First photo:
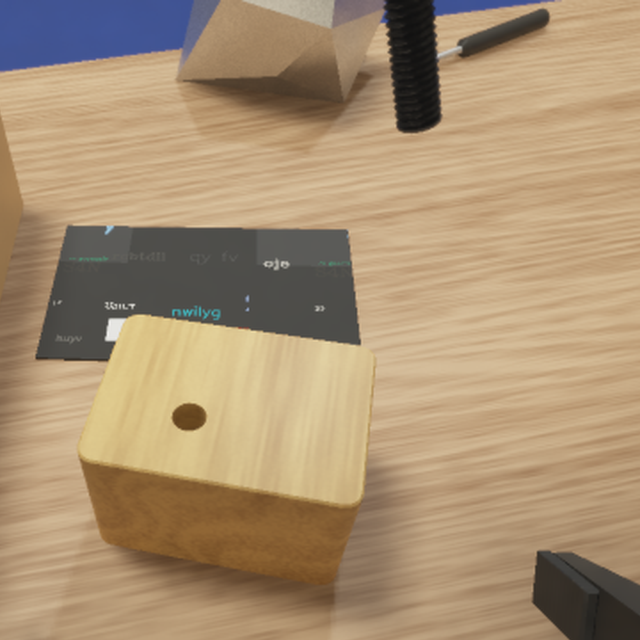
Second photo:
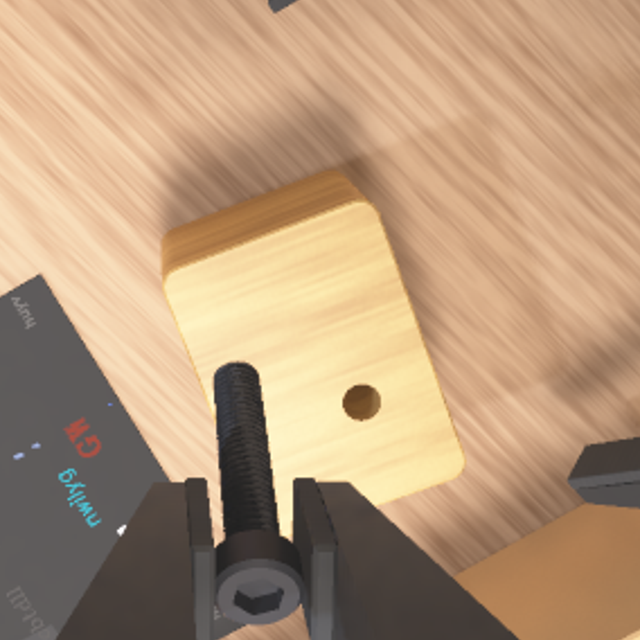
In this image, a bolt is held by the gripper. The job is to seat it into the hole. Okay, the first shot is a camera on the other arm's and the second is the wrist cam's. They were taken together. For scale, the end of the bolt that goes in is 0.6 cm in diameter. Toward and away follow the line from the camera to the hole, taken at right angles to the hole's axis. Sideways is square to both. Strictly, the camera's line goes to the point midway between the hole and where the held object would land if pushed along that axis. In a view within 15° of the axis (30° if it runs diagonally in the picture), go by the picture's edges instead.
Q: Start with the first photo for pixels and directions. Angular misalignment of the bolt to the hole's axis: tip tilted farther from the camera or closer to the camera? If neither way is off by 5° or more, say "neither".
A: Closer
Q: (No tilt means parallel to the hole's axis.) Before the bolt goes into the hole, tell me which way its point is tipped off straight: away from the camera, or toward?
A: Toward
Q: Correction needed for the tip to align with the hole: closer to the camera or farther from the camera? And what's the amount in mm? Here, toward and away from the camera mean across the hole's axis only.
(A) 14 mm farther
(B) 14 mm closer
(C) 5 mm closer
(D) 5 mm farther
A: B
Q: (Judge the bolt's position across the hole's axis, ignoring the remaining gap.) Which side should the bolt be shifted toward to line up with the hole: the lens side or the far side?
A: the lens side
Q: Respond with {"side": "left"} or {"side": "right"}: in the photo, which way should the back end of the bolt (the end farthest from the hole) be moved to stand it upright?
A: {"side": "right"}
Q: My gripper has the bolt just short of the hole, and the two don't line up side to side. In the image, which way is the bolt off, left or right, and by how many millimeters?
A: Right, 30 mm
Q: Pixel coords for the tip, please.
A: (419, 123)
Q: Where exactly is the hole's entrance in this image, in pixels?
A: (189, 416)
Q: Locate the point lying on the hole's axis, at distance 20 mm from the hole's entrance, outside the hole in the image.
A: (186, 345)
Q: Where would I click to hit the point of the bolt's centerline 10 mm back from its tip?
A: (412, 45)
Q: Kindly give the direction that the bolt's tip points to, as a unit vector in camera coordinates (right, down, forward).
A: [0.30, 0.69, 0.66]
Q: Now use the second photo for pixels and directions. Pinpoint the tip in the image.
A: (236, 379)
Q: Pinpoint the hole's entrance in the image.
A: (361, 402)
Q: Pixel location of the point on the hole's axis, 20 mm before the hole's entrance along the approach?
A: (383, 445)
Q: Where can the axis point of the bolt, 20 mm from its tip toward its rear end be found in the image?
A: (247, 490)
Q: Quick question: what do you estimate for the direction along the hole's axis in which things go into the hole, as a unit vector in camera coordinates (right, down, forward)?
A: [0.02, -0.22, 0.97]
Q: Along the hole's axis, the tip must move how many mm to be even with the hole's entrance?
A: 53 mm
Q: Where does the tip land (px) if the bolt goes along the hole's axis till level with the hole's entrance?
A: (214, 278)
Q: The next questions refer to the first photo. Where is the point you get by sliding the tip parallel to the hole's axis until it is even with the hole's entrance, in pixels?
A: (353, 377)
